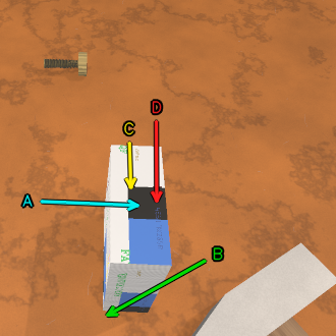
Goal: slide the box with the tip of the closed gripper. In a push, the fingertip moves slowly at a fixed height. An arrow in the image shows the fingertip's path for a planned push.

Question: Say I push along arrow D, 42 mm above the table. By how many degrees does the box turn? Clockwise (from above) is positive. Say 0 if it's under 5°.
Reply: 7
